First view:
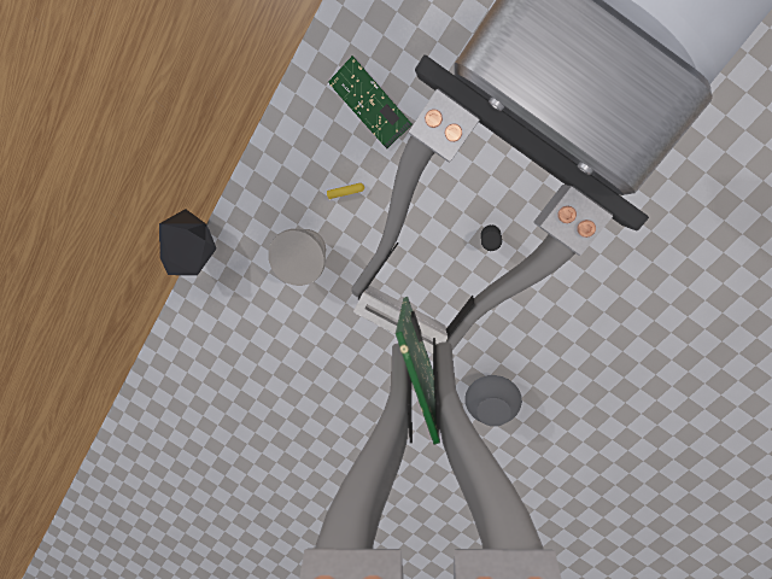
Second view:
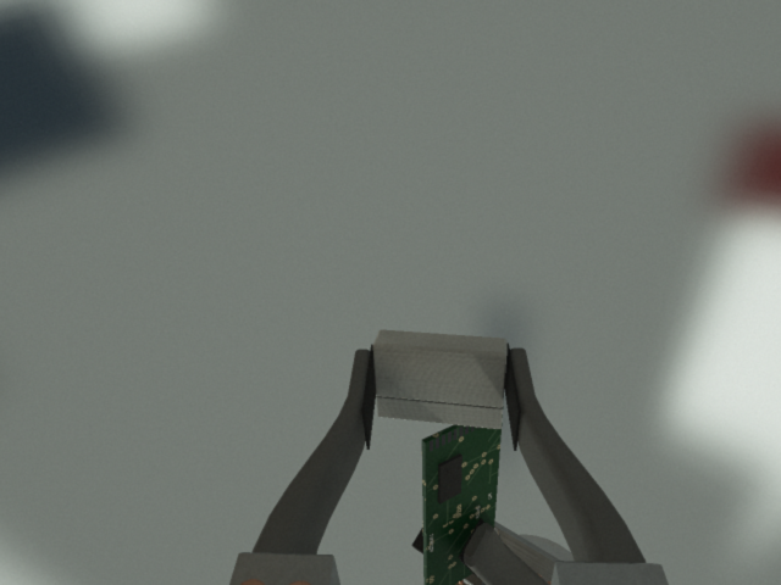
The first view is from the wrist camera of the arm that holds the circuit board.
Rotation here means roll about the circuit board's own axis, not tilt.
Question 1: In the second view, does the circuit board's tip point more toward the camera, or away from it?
toward
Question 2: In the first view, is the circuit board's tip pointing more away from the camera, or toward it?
away
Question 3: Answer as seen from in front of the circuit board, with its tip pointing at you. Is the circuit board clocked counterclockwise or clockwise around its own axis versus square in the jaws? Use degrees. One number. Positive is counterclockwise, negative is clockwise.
-17
